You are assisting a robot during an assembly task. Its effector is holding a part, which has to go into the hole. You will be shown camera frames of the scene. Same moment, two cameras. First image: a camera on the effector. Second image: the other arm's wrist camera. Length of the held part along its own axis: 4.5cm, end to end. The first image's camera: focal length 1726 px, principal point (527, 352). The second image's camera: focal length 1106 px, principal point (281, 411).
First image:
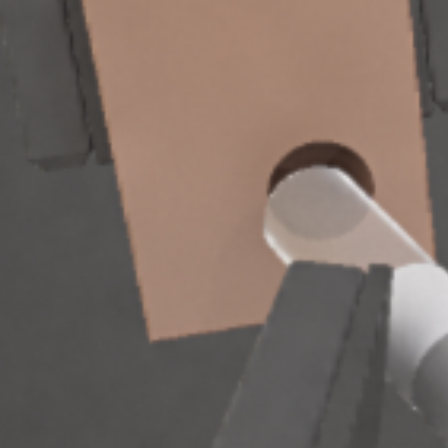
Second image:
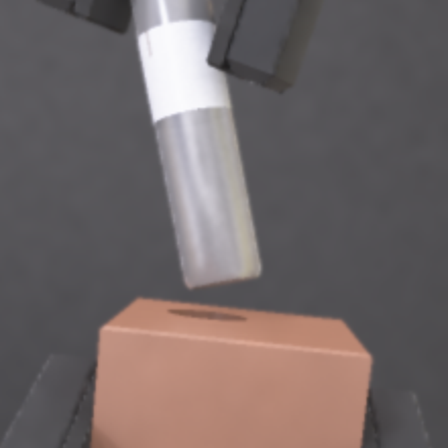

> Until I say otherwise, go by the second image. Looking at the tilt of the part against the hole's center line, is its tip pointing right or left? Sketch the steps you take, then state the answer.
Tip at (224, 282)
30 mm back along its center line: (182, 60)
If it were straight, that would be at (247, 53)
The difference has a component of 65.1 px left
At about 7.61 px/mm, that's 65.1 / 7.61 = 8.6 mm
Its back end leans asin(8.6 / 30) = 17° that way, so its tip points right
Final answer: Right

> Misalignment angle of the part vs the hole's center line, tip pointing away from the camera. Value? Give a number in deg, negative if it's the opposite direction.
-7

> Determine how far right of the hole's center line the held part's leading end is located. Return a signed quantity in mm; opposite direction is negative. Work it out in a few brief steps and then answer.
Tip at (224, 282), hole at (207, 315)
Gap along the axis ≈ 4.6 mm
Pushed straight in, it lands at (221, 316)
Its miss has a component of 13.6 px right
Scale that way ≈ 7.37 px/mm
Offset = 13.6 / 7.37 = 1.8 mm
Final answer: 1.8

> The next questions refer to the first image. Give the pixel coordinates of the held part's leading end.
(308, 210)

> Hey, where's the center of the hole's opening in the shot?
(321, 191)

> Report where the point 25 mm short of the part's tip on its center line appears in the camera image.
(421, 329)

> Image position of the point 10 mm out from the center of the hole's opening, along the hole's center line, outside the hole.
(333, 229)

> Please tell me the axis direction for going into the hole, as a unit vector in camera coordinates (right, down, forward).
[-0.22, -0.45, 0.86]

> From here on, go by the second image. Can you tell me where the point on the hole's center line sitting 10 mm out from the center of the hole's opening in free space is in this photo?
(214, 241)

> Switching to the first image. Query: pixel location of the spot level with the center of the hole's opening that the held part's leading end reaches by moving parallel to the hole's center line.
(303, 193)
